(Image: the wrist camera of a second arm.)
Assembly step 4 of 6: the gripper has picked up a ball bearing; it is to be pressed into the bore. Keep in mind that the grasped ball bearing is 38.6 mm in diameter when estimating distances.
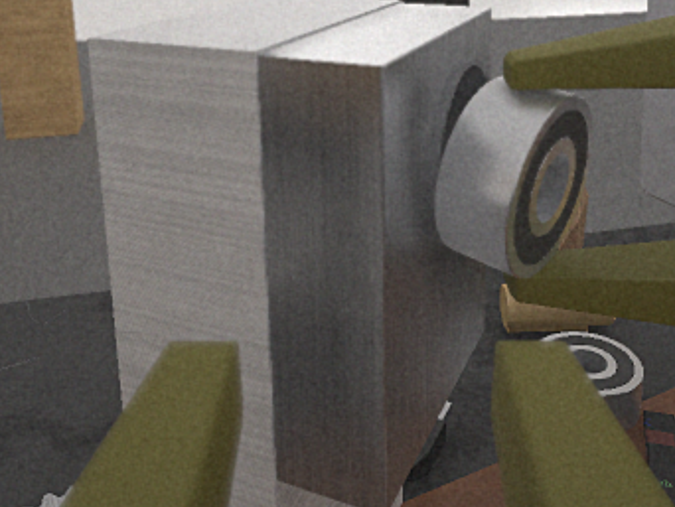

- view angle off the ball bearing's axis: 65 deg
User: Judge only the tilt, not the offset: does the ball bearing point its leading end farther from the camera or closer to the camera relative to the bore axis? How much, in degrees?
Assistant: 11 deg farther
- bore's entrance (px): [468, 151]
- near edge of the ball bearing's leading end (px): [443, 155]
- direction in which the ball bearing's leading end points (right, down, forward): [-0.78, -0.23, 0.58]
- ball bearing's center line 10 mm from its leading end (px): [527, 178]
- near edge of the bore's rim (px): [442, 148]
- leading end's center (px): [485, 163]
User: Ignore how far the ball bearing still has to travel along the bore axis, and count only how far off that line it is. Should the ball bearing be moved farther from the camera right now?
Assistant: Yes
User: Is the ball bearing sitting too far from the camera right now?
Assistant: No
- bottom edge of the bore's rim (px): [457, 240]
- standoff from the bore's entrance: 5.3 mm
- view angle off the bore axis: 75 deg
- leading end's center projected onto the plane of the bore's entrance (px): [461, 160]
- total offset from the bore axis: 5.1 mm
